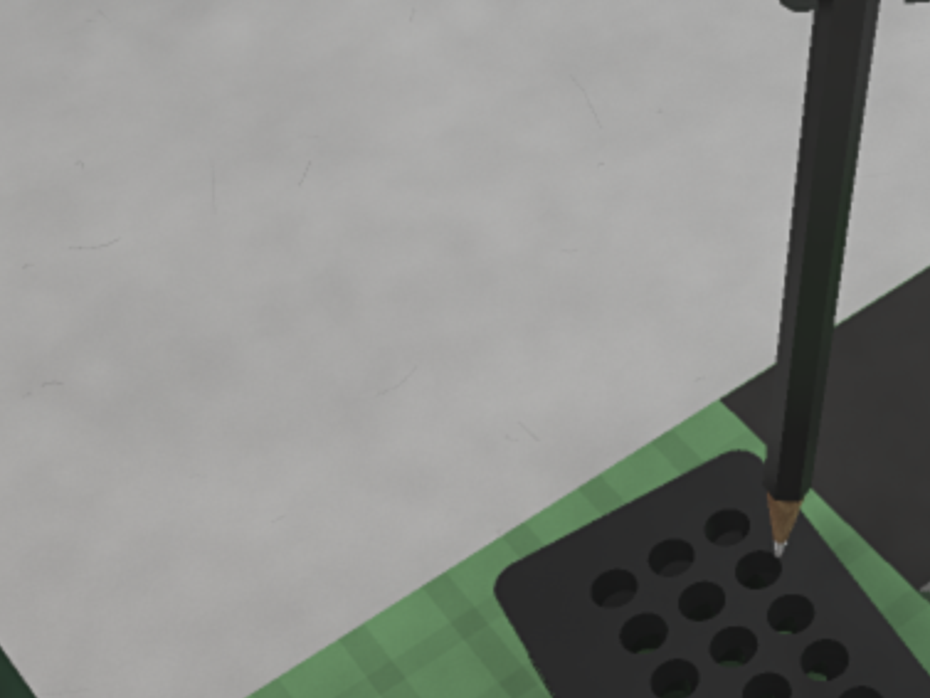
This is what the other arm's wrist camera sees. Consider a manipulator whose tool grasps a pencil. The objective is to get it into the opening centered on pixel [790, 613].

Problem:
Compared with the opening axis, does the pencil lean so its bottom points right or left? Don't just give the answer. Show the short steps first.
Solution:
Bottom at [778, 555]
50 mm back along its center line: [804, 344]
If it were straight, that would be at [733, 372]
The difference has a component of 76.8 px right
At about 6.41 px/mm, that's 76.8 / 6.41 = 12.0 mm
Its rear end leans asin(12.0 / 50) = 14° that way, so its bottom points left
Answer: left

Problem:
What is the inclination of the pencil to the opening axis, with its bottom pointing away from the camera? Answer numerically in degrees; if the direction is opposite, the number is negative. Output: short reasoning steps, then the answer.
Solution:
If it were straight, the pencil would be seen about 36° from end-on
It's seen about 42° from end-on
Its rear end leans 42 - 36 = 6° farther from the camera, so its bottom points closer to the camera
Answer: -6

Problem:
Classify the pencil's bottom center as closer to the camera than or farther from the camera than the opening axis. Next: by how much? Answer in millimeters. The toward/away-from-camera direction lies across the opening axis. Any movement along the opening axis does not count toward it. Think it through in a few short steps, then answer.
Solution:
Bottom at [778, 555], opening at [790, 613]
Gap along the axis ≈ 12.1 mm
Pushed straight in, it lands at [787, 591]
Its miss has a component of 23.0 px farther from the camera
Scale that way ≈ 4.39 px/mm
Offset = 23.0 / 4.39 = 5.2 mm
Answer: 5.2 mm farther

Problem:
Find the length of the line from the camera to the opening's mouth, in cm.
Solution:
27.9 cm
